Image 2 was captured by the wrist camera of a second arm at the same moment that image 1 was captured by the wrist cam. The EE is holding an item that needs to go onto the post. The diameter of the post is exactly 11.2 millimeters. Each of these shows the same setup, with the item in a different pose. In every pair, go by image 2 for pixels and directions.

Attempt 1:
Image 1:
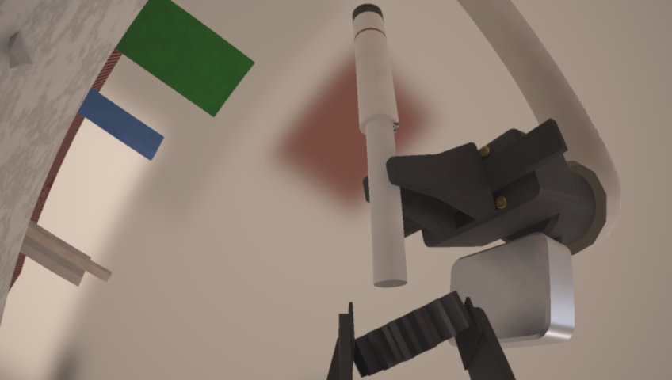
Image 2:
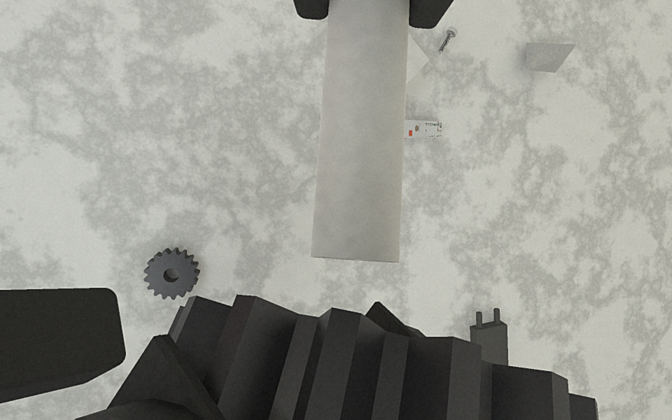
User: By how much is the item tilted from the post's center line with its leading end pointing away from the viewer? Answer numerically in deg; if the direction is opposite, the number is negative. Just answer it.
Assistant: 22

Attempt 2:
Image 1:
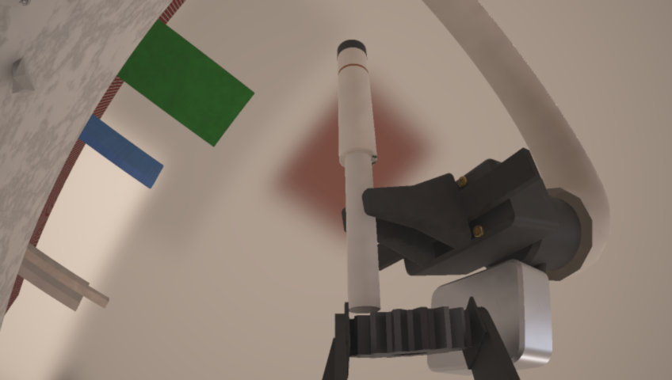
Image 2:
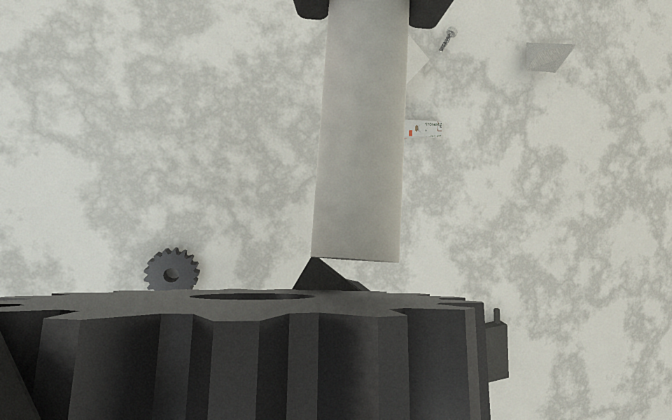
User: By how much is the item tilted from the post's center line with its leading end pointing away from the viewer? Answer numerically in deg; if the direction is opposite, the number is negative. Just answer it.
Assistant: 2
